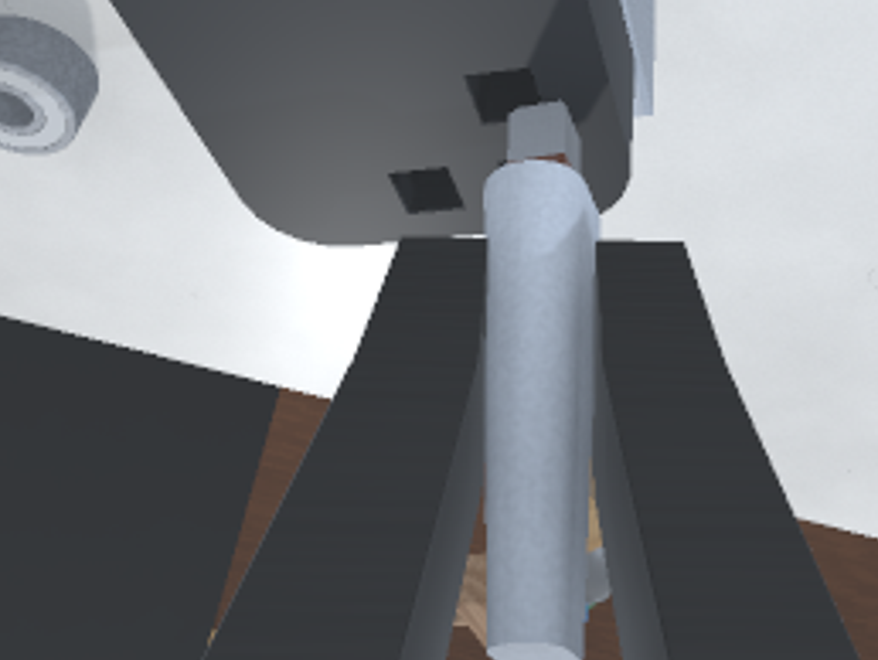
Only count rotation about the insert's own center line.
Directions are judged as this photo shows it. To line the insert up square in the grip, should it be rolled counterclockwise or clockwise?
clockwise
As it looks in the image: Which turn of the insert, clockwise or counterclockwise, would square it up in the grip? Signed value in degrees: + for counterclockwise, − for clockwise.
-17
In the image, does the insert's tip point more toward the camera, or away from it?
away
